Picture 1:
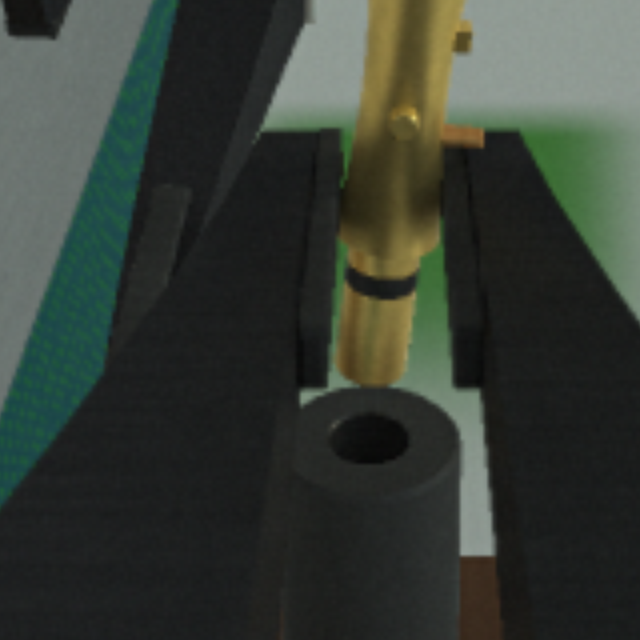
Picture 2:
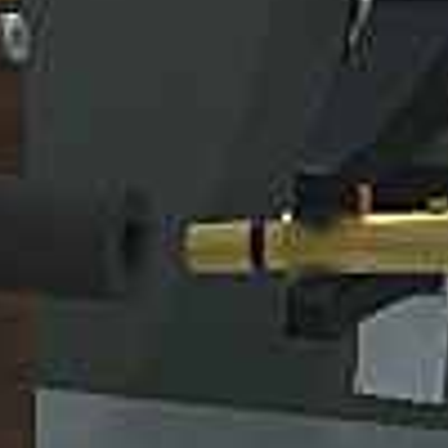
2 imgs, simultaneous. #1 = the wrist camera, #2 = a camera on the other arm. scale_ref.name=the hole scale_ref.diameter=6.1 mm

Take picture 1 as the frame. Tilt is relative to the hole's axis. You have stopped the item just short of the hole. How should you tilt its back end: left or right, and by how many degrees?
Left, 7°

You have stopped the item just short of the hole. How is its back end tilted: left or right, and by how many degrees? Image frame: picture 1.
Right, 7°

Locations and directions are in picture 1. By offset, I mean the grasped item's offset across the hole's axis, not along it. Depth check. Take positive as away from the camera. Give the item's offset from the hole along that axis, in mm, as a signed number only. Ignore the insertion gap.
-1.2

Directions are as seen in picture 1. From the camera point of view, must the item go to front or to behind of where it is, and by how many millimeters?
To behind, 1.2 mm
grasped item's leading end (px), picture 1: (369, 366)
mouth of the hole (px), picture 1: (369, 437)
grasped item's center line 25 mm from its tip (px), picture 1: (410, 49)
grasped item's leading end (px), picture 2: (193, 247)
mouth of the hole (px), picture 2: (131, 245)
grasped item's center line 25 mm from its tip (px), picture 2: (425, 240)
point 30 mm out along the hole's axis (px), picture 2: (403, 270)
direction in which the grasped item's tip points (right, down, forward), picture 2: [-0.91, -0.02, 0.42]
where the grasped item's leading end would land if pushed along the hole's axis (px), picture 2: (135, 242)
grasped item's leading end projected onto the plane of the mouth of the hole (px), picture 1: (370, 447)
